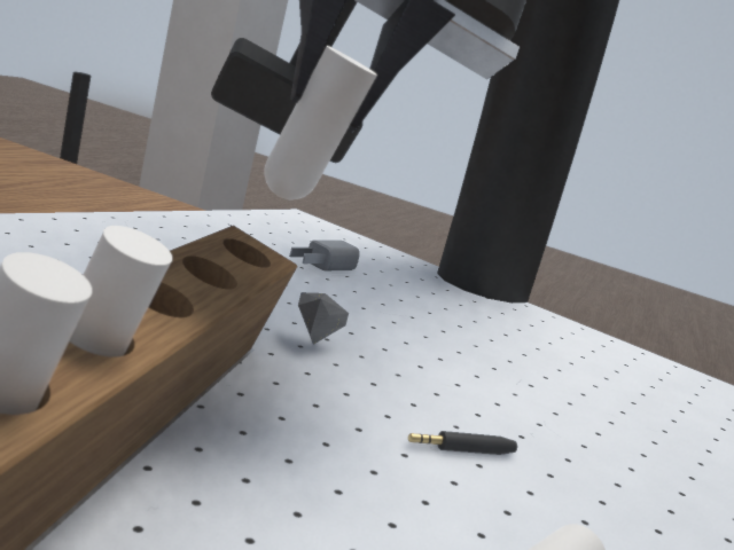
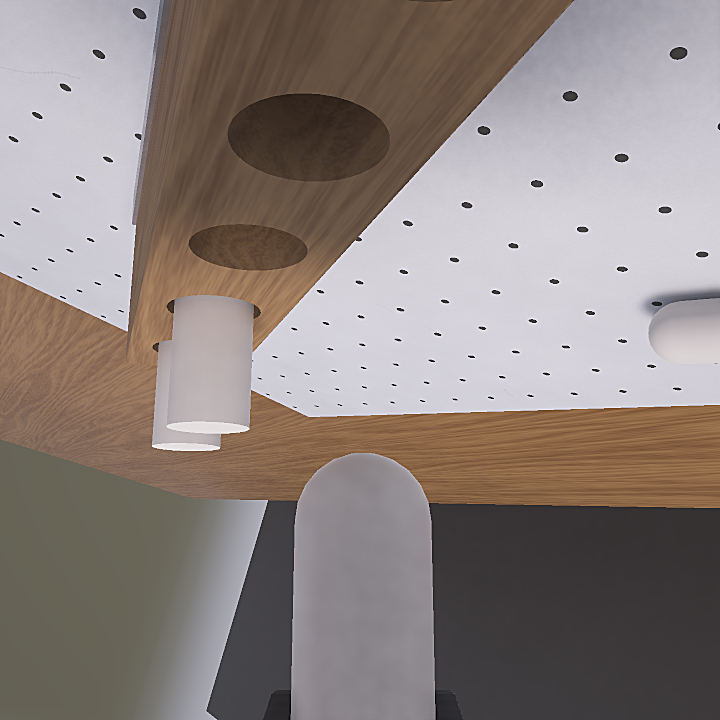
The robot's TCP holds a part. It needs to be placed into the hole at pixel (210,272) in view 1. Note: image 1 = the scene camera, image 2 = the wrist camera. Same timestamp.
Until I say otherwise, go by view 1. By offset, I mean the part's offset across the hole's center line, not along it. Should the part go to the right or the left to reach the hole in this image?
The left
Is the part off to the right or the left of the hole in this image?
The right
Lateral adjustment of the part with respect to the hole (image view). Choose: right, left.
Left
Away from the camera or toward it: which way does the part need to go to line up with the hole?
away
